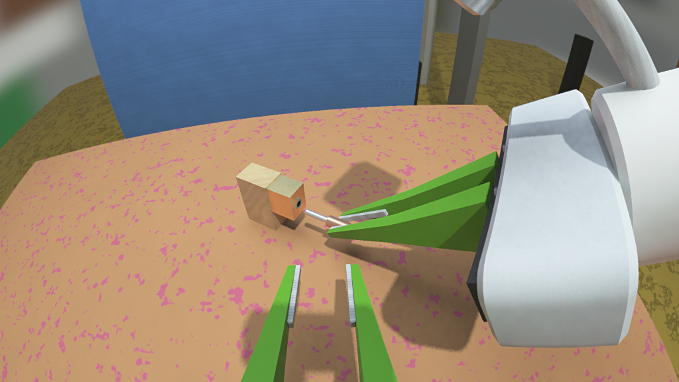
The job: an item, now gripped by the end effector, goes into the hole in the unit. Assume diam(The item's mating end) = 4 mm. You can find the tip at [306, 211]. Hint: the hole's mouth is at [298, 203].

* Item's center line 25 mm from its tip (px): [337, 224]
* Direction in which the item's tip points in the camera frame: [-0.88, -0.32, 0.34]
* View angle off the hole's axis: 63 degrees
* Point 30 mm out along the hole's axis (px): [337, 218]
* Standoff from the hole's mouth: 5.6 mm
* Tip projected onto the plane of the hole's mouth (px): [299, 208]
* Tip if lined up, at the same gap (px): [305, 206]
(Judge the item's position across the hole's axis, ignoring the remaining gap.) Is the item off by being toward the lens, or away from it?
Away from the lens, 3.5 mm.
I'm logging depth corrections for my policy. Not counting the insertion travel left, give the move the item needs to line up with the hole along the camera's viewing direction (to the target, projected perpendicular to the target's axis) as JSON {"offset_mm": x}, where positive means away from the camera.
{"offset_mm": -3.5}
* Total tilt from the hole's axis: 1 degree
